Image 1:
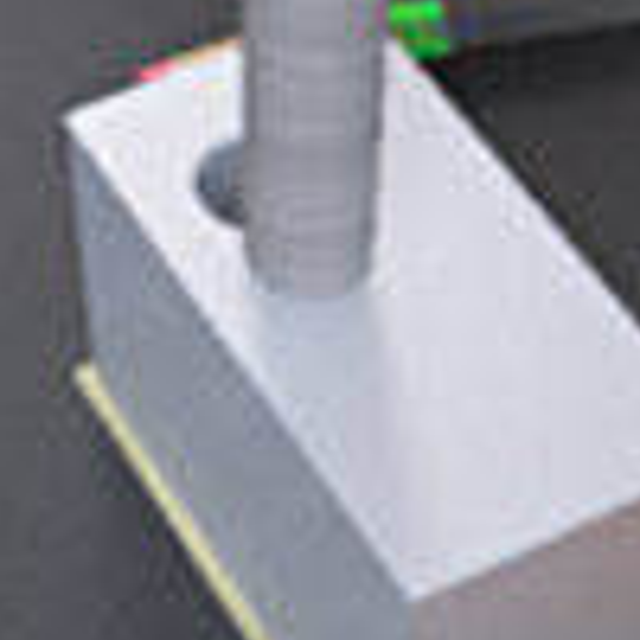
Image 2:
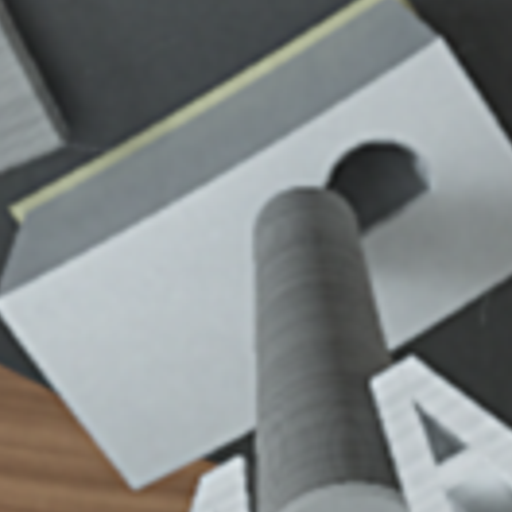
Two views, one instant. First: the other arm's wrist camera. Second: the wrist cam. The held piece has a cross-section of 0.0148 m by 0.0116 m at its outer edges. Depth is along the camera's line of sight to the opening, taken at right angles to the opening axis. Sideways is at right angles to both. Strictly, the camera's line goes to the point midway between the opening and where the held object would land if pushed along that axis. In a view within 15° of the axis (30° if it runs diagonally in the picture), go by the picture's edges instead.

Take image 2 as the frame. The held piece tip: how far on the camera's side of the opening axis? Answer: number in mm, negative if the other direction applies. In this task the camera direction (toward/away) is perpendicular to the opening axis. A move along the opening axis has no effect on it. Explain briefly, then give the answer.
Image 2: tip at (304, 231), opening at (378, 191)
Image 1: tip at (310, 248), opening at (264, 178)
Let g be the gap along the axis, d the offset away from image 2's camera, and s the offset to the right in image 2
s ≈ -11.9 mm
In image 2 it looks 0.4 mm out along the axis: 0.33 g + 0.94 d + 0.09 s = 0.4
In image 1 it looks -7.5 mm out along the axis: 0.7 g + 0.21 d + 0.69 s = -7.5
Solving: g = 0.6 mm, d = 1.4 mm
Answer: -1.4
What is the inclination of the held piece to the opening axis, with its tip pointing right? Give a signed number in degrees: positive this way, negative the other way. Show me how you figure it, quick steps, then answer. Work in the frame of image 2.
Tip at (304, 231)
50 mm back along its center line: (325, 383)
If it were straight, that would be at (349, 371)
The difference has a component of 27.4 px left
At about 9.43 px/mm, that's 27.4 / 9.43 = 2.9 mm
Its back end leans asin(2.9 / 50) = 3° that way, so its tip points right
Answer: +3
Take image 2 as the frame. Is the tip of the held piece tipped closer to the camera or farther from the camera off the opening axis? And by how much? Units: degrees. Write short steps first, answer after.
If it were straight, the held piece would be seen about 20° from end-on
It's seen about 20° from end-on
Its back end leans 20 - 20 = 0°
Answer: 0 degrees
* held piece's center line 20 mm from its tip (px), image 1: (314, 120)
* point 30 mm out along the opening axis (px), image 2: (416, 258)
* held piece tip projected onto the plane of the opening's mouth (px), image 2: (304, 230)
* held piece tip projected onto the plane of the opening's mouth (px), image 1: (310, 252)
